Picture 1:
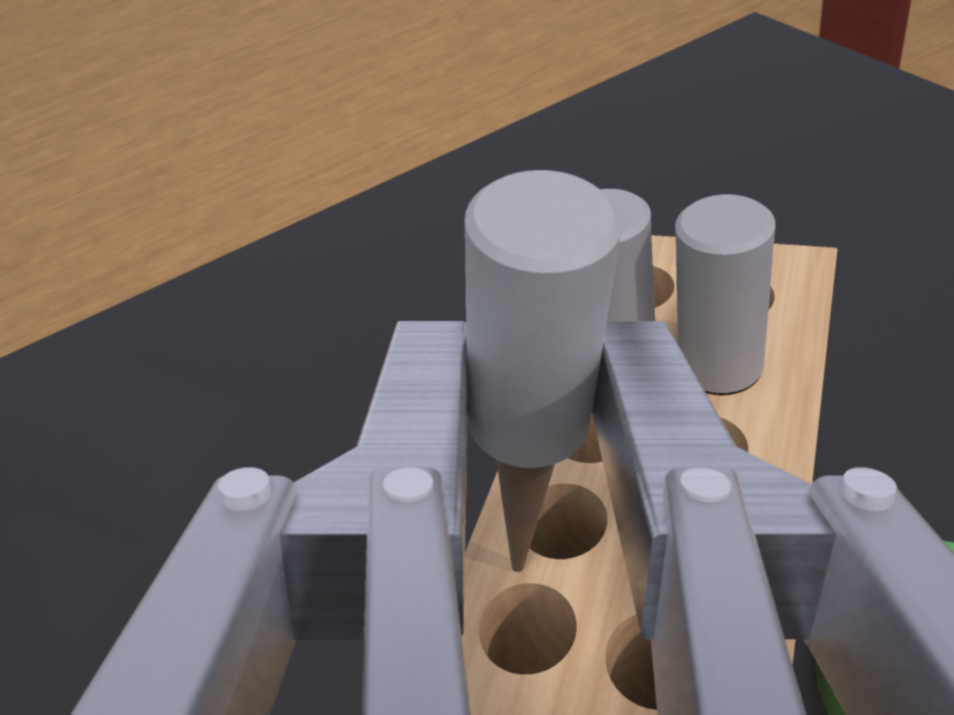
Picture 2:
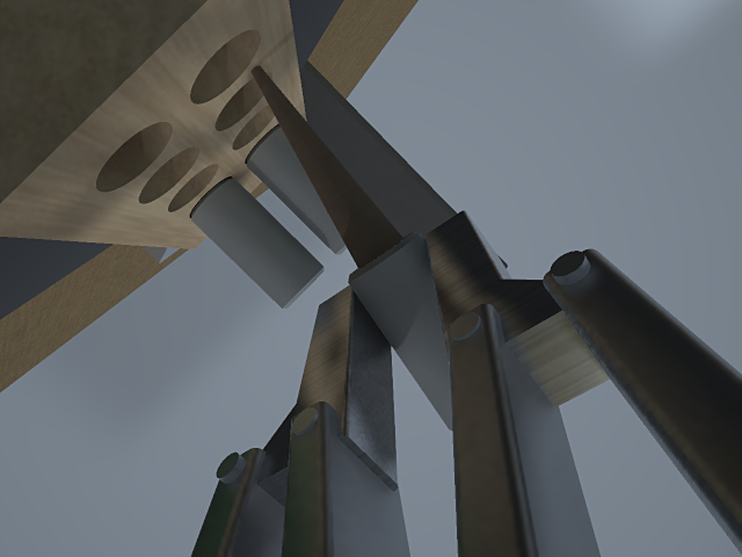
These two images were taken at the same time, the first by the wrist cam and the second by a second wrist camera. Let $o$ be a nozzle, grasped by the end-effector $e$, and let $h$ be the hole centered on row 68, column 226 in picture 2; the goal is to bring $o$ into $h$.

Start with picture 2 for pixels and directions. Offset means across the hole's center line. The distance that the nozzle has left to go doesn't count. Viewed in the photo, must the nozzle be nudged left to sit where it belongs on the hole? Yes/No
Yes
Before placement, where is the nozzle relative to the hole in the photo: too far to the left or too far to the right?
It's too far to the right.
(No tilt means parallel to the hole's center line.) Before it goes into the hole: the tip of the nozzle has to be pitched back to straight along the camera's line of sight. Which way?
Toward the lens
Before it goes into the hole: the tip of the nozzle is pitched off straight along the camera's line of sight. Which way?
Away from the lens
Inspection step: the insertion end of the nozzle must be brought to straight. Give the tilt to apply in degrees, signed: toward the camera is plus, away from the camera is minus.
2°
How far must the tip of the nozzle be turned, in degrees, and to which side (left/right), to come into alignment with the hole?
11 degrees, left
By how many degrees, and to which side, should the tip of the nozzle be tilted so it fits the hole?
11° to the left
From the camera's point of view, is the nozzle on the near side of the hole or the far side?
The far side.
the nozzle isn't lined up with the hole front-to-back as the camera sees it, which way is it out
back, away from the camera
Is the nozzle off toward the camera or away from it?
away
